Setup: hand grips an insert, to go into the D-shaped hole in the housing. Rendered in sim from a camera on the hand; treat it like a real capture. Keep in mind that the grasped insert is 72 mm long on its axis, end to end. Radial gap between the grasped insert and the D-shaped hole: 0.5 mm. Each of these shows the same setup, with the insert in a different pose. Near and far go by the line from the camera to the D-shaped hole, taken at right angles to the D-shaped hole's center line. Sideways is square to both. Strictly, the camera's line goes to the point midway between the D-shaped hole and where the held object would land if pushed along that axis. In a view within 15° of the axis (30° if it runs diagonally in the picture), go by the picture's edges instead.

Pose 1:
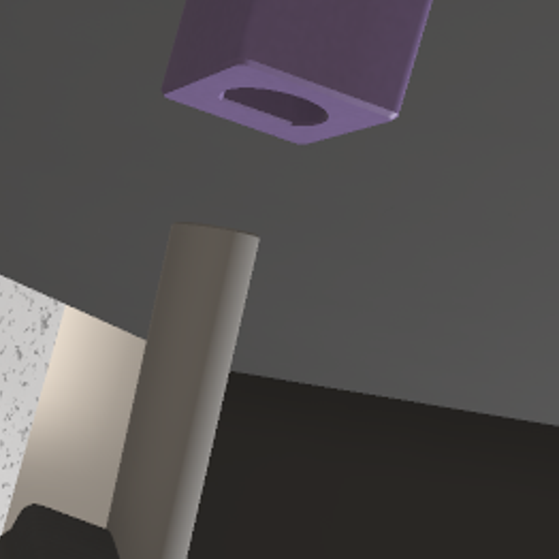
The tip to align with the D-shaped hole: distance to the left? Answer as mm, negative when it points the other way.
-1.8
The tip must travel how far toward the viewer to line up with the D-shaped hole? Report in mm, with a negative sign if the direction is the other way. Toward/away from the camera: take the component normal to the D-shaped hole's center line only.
3.7

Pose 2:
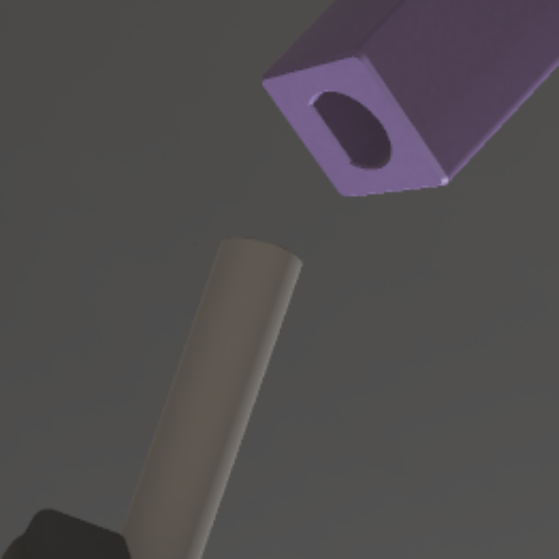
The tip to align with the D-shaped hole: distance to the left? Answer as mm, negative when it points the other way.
1.9
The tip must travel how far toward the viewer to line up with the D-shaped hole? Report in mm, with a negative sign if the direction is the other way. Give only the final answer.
3.4

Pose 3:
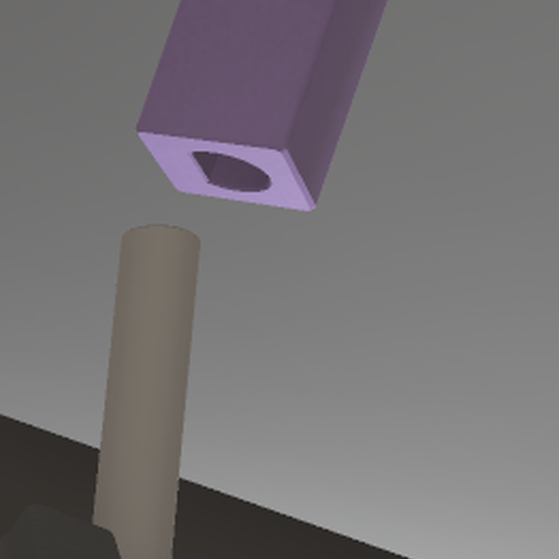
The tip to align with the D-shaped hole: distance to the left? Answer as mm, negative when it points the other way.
-3.8
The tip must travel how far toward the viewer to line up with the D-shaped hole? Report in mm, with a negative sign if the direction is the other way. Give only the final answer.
-3.3

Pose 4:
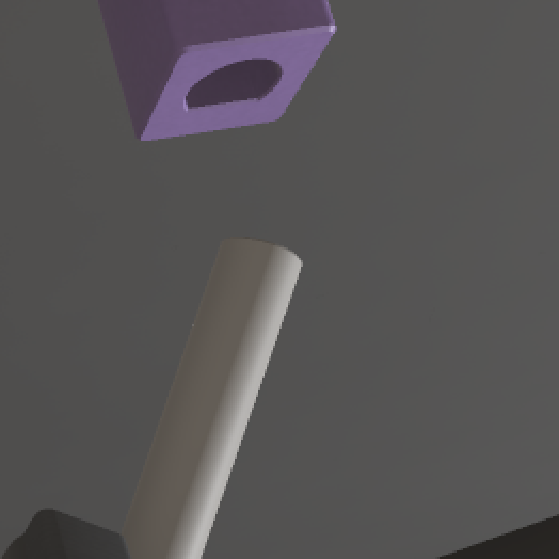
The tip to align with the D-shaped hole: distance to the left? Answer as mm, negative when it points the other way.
-1.7
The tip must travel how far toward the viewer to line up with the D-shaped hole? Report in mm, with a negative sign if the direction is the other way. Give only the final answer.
3.2
